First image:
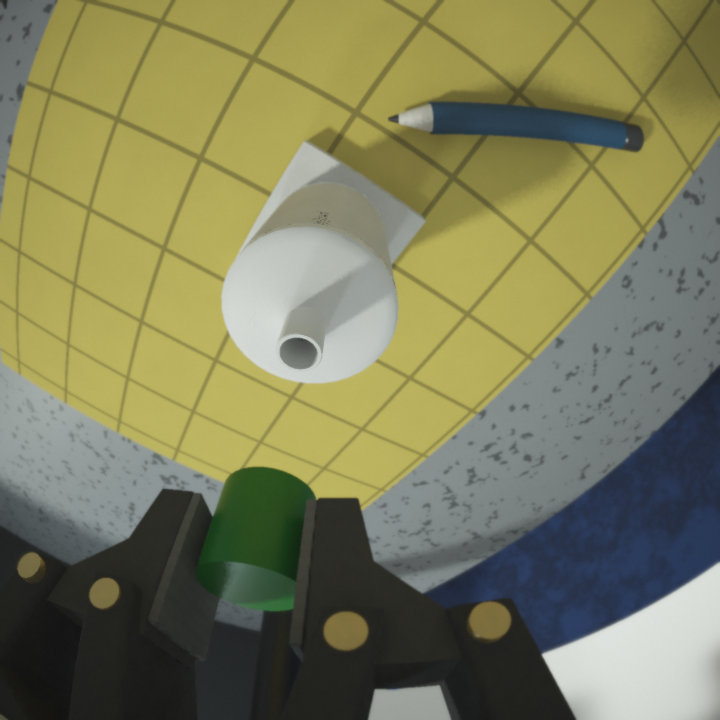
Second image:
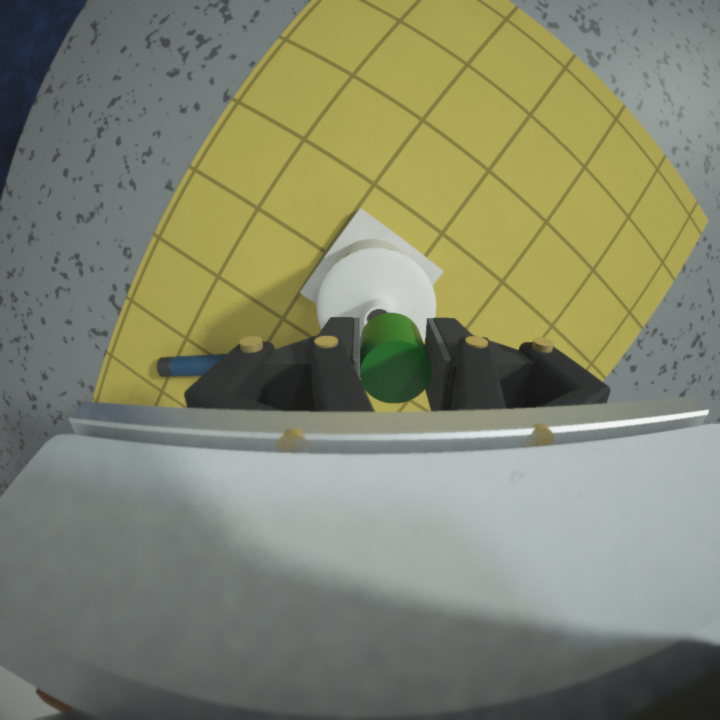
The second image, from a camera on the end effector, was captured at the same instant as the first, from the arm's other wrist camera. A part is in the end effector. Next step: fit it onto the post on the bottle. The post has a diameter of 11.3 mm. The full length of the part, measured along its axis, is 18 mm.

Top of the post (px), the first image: (298, 353)
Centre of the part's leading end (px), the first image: (269, 497)
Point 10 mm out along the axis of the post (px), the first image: (292, 381)
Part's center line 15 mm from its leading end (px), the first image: (254, 571)
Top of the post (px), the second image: (378, 321)
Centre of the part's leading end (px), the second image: (390, 340)
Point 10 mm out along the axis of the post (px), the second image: (380, 329)
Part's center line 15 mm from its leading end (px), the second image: (394, 367)
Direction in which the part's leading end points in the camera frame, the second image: [0.00, -0.45, 0.90]
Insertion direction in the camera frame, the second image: [0.00, -0.35, 0.94]
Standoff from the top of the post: 36.4 mm
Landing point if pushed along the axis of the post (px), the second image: (382, 308)
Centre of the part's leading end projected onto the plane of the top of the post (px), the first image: (295, 369)

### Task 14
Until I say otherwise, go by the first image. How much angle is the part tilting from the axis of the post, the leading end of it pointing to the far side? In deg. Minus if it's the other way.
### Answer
6

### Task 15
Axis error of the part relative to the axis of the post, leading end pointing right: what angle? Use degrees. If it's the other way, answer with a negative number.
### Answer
2

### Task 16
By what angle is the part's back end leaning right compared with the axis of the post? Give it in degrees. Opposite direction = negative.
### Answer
-2

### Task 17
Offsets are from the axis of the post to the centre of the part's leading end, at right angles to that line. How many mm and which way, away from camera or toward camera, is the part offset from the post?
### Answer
4.9 mm away from the camera.

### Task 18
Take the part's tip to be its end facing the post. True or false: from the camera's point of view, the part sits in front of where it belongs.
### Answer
False

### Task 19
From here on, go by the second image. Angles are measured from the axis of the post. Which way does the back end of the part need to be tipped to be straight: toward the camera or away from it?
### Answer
The back end needs to be tipped toward the camera.

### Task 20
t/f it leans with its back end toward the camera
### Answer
false

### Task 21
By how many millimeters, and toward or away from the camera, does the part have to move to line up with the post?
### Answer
4.3 mm away from the camera.

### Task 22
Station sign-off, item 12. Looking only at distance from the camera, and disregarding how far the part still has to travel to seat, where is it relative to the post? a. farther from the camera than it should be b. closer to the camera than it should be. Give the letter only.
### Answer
b
